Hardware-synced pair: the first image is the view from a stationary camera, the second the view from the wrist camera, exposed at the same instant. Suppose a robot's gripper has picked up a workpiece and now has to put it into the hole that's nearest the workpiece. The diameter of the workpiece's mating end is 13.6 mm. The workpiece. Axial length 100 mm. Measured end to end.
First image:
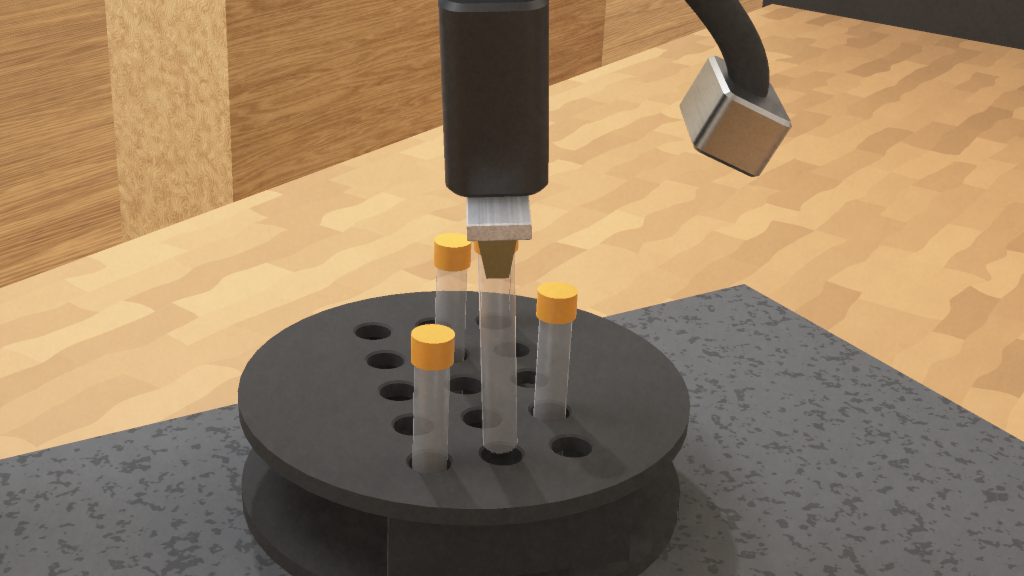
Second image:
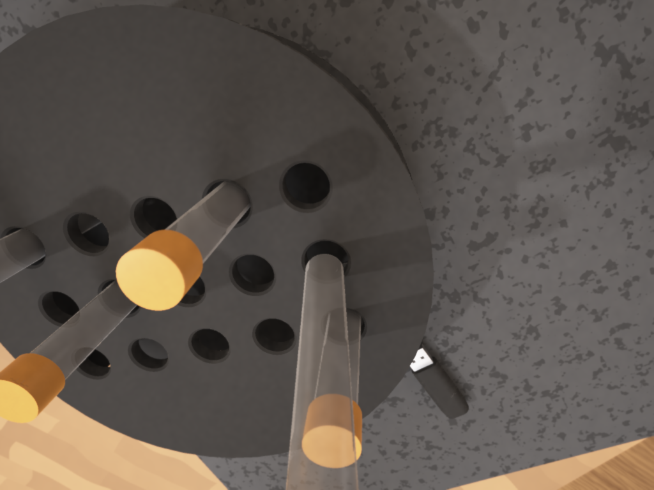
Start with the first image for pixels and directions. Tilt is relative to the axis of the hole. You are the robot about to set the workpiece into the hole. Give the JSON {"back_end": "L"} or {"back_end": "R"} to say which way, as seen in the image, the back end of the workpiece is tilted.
{"back_end": "L"}

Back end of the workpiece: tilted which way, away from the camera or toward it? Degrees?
Toward the camera, 5.8°

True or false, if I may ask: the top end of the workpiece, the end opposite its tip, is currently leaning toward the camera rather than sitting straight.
True

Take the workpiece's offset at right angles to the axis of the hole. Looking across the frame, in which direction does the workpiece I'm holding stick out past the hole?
To the left.

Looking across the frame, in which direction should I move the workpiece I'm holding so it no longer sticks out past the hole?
To the right.

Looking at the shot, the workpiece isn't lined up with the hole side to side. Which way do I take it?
Right
